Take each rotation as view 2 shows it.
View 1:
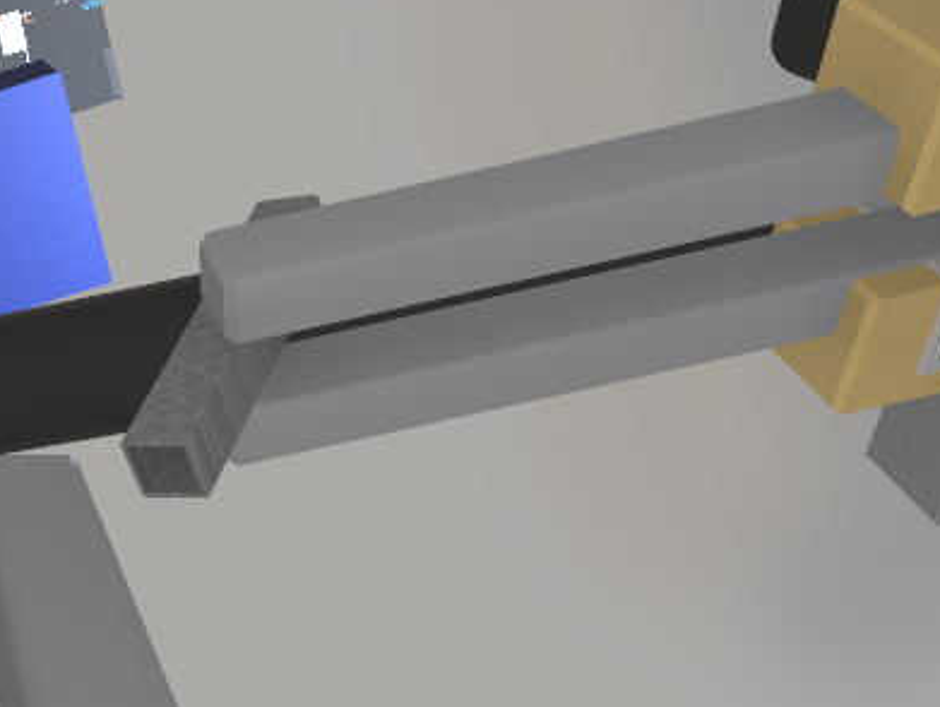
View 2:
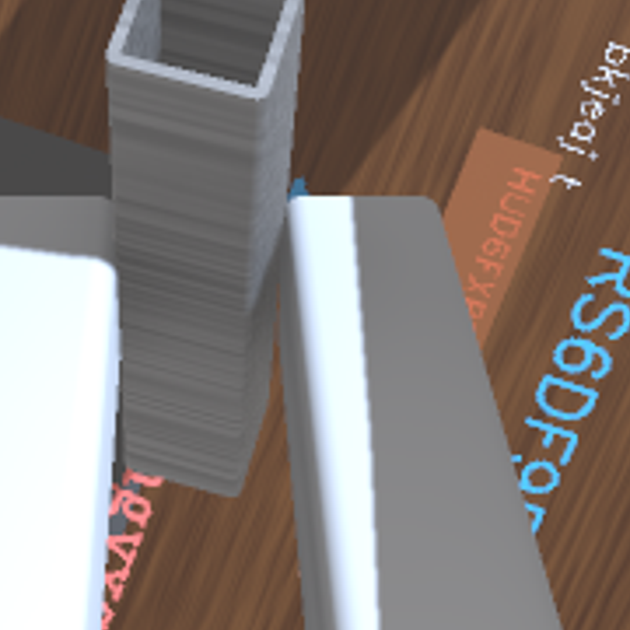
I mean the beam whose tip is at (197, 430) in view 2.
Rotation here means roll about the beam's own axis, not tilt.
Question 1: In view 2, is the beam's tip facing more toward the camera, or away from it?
away
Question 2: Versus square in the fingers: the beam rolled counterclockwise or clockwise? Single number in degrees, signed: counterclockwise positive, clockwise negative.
-16.5
